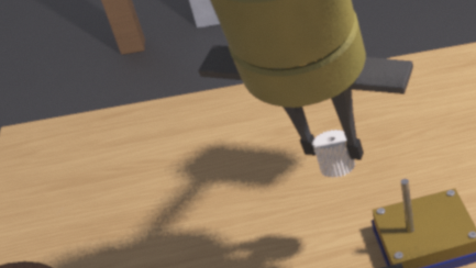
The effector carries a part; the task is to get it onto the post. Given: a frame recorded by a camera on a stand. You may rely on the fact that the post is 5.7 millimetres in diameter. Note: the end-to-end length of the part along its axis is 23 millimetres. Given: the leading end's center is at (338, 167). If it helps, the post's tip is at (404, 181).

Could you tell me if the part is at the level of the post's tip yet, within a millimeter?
no
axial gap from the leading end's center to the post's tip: 9.0 mm
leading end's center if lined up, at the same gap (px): (403, 171)
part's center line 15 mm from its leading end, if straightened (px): (334, 150)
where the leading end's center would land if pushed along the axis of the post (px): (339, 178)
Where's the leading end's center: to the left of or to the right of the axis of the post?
left
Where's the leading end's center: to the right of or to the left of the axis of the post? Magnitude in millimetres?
left, 42.7 mm
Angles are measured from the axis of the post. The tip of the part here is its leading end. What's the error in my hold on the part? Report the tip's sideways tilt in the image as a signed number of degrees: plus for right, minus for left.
4.0°
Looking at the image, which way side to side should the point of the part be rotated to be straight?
Left
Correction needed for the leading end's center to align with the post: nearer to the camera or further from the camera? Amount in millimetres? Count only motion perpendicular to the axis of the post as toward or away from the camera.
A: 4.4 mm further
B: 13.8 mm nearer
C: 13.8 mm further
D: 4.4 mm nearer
B
